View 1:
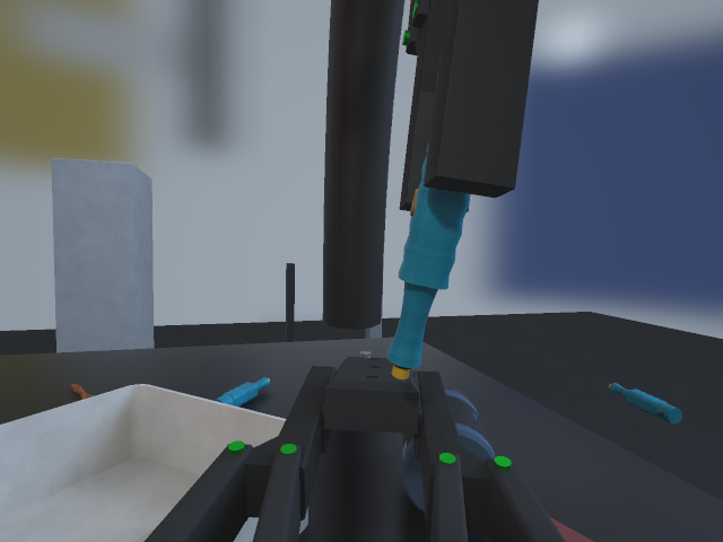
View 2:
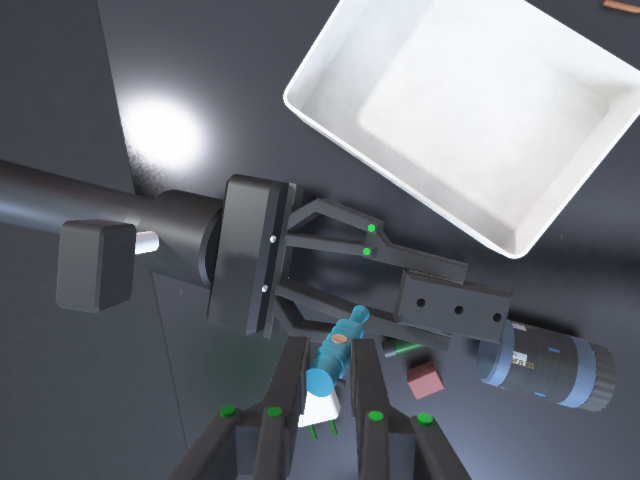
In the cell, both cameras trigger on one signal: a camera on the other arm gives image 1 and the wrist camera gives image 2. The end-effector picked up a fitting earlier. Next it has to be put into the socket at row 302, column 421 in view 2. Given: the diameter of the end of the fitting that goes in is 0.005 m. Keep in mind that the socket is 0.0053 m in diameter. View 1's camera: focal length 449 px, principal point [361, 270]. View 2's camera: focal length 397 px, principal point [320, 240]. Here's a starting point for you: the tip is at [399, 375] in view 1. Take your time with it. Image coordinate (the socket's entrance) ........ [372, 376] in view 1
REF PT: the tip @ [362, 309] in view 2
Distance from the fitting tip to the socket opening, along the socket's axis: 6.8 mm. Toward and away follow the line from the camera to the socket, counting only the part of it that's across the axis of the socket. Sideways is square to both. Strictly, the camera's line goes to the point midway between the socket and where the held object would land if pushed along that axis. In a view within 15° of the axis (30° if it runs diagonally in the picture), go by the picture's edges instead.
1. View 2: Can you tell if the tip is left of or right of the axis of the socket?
Left
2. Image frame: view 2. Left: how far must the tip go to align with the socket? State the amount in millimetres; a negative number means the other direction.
-32.7
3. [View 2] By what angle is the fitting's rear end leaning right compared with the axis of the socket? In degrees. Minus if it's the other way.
-18.5
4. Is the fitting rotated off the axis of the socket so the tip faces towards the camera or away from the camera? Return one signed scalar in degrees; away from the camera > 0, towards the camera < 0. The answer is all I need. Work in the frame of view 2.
0.0
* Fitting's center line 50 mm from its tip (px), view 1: [441, 202]
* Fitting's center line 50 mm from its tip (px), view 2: [336, 353]
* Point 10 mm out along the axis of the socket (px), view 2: [424, 307]
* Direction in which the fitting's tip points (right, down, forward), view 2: [0.34, -0.24, 0.91]
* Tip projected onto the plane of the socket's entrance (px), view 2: [362, 306]
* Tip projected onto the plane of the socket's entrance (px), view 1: [399, 399]
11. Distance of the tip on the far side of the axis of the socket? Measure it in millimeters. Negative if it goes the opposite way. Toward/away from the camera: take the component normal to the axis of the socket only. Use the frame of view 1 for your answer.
-33.4
